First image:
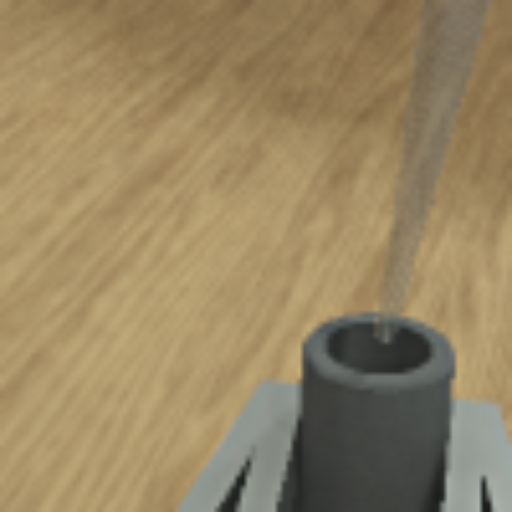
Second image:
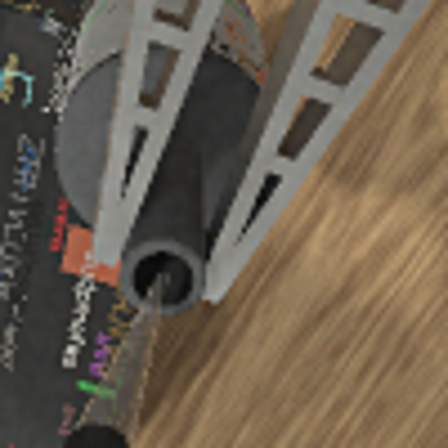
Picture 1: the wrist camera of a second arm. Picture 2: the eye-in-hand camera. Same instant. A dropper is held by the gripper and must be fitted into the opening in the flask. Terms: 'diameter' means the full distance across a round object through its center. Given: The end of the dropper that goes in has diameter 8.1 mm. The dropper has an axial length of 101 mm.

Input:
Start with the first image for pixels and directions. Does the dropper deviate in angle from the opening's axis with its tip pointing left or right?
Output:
left
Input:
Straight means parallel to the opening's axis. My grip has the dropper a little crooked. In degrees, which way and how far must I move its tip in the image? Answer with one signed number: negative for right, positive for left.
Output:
-8°
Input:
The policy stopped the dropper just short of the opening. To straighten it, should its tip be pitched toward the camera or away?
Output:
Its tip should be pitched away from the camera.
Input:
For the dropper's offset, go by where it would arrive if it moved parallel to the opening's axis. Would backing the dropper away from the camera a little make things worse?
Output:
No
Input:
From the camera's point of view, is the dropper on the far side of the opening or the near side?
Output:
The near side
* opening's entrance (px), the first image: (379, 347)
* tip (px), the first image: (383, 338)
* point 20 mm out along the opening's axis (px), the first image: (390, 143)
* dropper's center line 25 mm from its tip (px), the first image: (439, 78)
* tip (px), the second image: (163, 276)
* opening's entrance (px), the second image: (163, 279)
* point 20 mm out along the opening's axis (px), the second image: (161, 340)
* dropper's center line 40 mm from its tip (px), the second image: (113, 410)
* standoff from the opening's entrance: 1.7 mm
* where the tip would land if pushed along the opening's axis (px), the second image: (163, 271)
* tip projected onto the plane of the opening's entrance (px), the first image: (382, 355)
